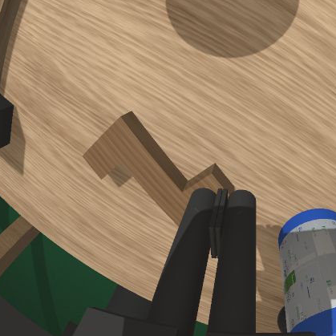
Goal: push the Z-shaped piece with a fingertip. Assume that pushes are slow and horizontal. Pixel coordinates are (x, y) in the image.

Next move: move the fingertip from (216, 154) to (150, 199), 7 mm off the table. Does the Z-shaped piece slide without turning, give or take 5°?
No
